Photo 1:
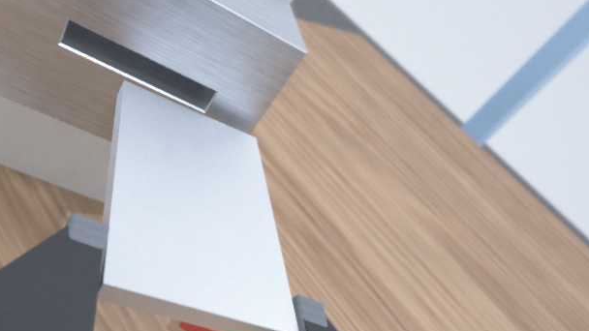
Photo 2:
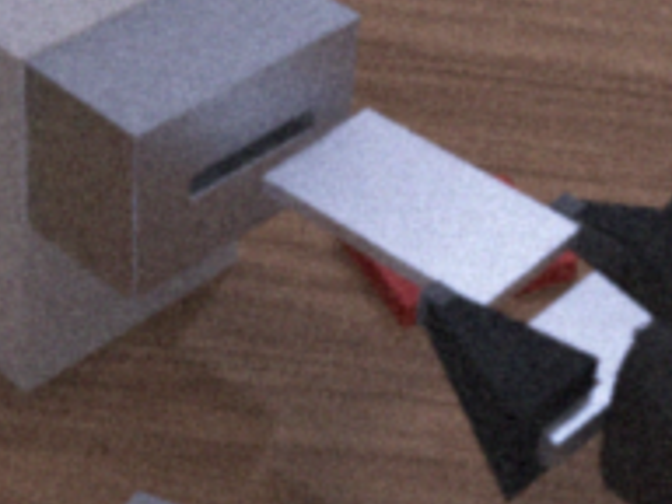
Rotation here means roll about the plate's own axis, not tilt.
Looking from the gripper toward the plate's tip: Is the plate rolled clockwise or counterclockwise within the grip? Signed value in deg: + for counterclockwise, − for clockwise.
0.0
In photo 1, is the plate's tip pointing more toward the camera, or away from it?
away
